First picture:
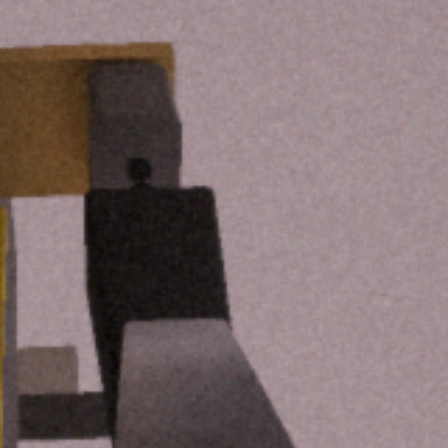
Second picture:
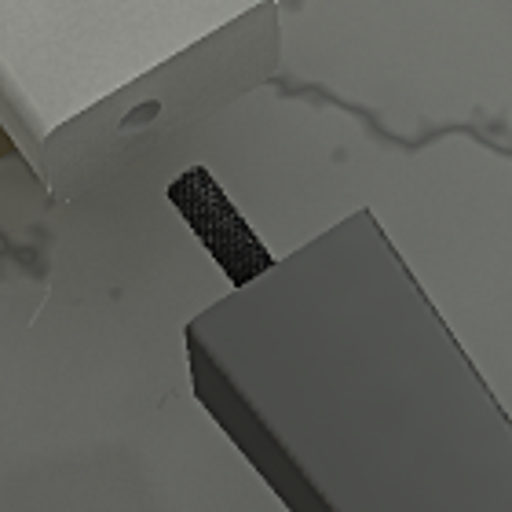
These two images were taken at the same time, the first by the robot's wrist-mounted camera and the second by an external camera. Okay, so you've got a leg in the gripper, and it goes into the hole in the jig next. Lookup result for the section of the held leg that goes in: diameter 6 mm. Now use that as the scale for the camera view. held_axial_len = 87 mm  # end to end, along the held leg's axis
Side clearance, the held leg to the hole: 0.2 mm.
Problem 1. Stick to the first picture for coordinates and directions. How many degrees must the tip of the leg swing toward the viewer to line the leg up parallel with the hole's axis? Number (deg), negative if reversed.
-0.1
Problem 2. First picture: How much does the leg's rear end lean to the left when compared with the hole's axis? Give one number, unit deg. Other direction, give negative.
0.1
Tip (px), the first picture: (141, 193)
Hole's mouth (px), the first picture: (138, 170)
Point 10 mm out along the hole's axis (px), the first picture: (141, 191)
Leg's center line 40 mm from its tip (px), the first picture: (157, 300)
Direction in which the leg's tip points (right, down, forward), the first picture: [0.00, -0.65, 0.76]
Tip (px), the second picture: (185, 181)
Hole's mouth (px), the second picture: (139, 118)
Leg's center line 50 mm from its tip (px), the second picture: (426, 502)
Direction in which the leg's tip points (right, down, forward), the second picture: [-0.57, -0.75, 0.34]
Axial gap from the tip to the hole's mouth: 10.6 mm
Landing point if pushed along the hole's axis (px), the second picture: (139, 118)
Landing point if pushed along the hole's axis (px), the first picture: (137, 170)
